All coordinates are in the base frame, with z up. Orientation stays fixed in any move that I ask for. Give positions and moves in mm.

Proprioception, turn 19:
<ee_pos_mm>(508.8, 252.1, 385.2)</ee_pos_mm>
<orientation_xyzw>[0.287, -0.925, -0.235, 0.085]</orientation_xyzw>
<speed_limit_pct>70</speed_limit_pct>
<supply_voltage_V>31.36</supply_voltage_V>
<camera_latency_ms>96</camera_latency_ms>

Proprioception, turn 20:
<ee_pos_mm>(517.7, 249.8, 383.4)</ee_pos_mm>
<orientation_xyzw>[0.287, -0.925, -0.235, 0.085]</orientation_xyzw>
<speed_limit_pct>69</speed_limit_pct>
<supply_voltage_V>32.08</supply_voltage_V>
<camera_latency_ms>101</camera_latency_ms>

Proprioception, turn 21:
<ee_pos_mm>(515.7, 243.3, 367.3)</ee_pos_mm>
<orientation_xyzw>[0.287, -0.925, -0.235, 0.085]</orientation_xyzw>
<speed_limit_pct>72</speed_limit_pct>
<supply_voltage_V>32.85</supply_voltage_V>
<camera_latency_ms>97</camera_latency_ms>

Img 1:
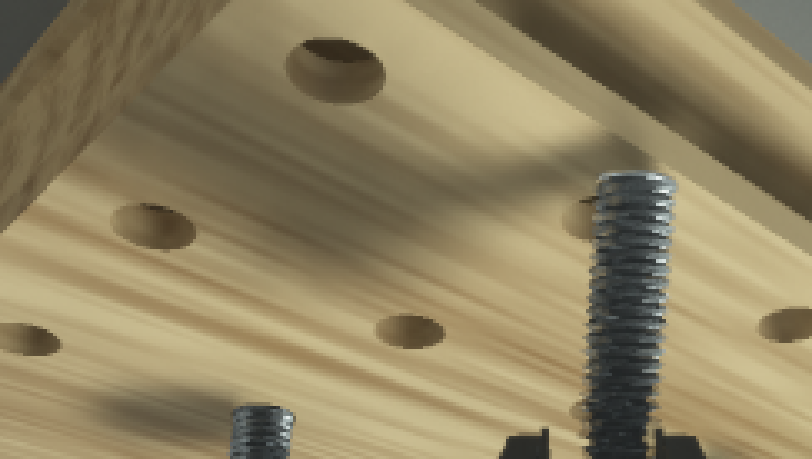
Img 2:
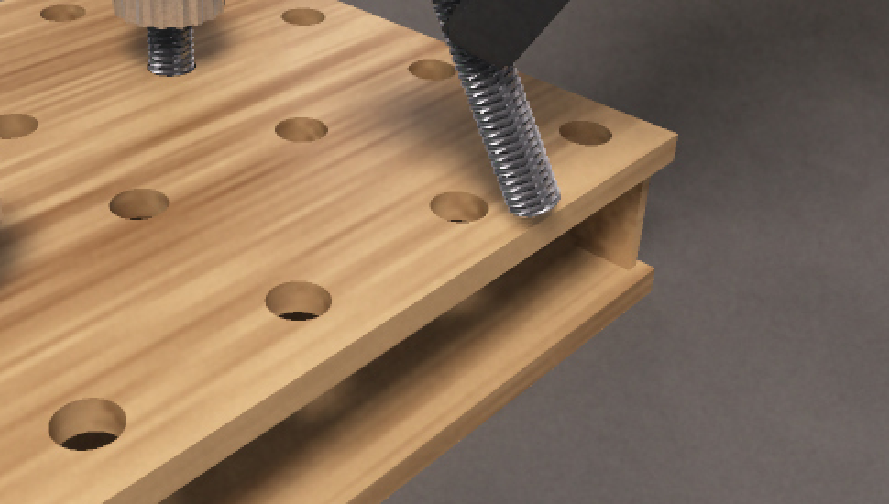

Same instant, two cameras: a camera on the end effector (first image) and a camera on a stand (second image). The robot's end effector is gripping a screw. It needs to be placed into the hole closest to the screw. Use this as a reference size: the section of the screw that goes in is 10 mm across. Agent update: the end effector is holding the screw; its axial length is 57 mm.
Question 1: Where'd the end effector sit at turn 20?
(517.7, 249.8, 383.4)
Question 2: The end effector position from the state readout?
(515.7, 243.3, 367.3)
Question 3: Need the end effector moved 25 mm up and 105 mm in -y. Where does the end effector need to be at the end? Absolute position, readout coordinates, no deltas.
(515.7, 138.3, 392.3)
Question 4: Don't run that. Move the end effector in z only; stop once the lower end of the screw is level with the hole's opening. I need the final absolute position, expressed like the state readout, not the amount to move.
(515.7, 243.3, 364.2)
